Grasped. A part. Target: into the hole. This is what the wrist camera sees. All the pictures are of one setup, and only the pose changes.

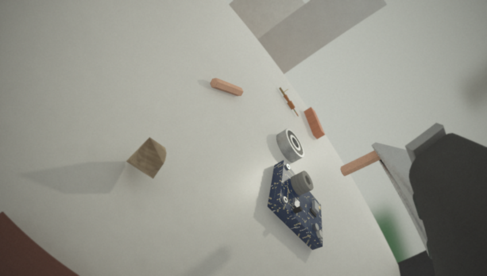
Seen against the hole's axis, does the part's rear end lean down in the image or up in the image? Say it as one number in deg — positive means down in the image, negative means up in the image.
2.9
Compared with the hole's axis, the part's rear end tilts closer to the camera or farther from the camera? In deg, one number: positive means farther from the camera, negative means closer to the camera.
-4.1
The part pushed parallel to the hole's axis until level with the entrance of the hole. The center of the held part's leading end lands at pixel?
(313, 186)

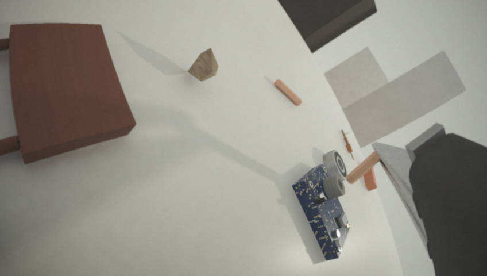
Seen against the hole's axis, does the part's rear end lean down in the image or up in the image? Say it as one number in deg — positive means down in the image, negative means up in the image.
-16.5
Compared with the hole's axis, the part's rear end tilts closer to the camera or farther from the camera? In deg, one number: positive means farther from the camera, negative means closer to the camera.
-4.6
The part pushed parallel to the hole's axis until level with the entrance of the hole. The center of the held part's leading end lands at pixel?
(341, 183)

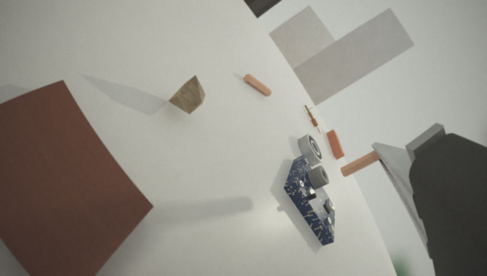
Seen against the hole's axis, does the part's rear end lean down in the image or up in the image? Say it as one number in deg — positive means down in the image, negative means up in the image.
0.0
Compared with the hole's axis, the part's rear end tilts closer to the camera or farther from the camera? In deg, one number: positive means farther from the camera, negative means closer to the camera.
0.0
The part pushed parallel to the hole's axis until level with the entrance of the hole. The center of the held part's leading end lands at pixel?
(324, 181)
